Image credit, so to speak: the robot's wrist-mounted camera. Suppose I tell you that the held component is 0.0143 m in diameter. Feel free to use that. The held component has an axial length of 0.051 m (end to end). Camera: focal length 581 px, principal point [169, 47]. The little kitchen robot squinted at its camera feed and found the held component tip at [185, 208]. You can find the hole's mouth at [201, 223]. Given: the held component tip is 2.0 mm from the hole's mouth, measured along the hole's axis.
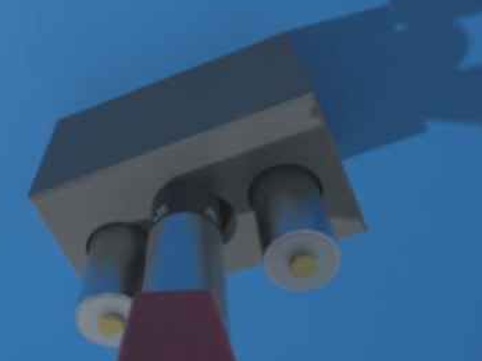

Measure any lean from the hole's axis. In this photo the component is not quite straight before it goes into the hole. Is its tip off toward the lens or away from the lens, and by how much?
Away from the lens, 6°
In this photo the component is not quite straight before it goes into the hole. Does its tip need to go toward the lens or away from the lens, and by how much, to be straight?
Toward the lens, 6°
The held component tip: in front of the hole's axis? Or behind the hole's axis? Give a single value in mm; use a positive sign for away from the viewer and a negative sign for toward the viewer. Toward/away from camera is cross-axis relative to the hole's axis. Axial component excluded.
-6
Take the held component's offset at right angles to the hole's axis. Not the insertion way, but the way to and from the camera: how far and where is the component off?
6 mm too close to the camera
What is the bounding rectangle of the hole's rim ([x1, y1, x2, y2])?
[164, 193, 237, 252]
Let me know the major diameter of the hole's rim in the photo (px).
73
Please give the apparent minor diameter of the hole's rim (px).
58
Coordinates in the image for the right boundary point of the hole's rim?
[237, 223]
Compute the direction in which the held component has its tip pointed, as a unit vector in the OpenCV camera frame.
[0.03, -0.29, 0.96]
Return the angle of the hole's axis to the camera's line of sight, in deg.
40
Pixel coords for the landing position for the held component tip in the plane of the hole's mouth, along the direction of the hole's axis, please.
[185, 202]
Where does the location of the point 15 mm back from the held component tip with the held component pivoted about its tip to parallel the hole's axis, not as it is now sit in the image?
[185, 259]
